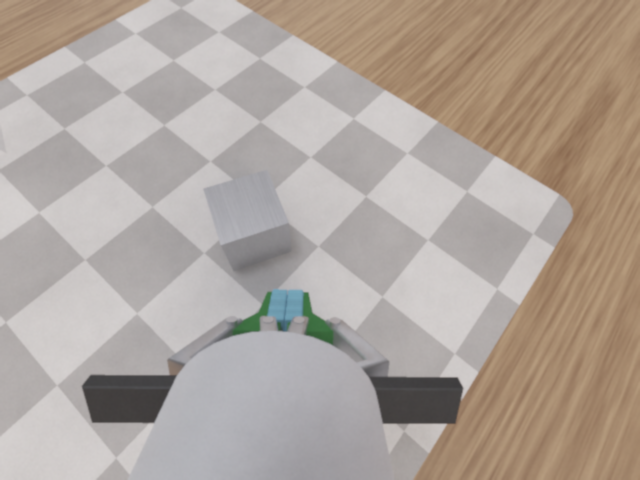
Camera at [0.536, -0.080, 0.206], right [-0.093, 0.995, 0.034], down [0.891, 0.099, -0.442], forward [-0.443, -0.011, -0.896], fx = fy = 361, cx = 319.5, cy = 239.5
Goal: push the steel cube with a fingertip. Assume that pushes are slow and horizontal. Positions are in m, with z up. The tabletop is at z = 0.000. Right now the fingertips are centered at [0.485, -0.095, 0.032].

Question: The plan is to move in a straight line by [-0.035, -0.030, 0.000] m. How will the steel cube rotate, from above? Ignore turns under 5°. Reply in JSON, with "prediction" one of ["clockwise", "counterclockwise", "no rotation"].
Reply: {"prediction": "clockwise"}

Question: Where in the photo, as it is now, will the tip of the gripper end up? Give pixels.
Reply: [241, 233]

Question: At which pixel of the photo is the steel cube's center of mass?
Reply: [249, 221]

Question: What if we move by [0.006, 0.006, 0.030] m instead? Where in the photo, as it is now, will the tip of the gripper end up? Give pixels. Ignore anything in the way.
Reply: [296, 296]

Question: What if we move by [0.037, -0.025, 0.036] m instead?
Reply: [201, 362]

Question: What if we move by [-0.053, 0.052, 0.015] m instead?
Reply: [398, 204]
